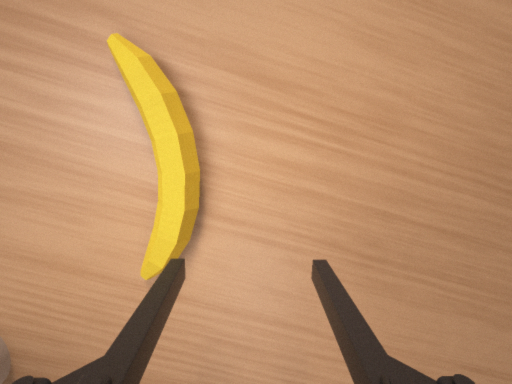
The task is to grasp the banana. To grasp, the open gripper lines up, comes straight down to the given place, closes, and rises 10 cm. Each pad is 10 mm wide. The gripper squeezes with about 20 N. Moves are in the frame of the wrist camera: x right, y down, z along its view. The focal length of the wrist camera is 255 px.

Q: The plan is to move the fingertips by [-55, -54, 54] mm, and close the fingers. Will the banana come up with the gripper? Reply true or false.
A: true
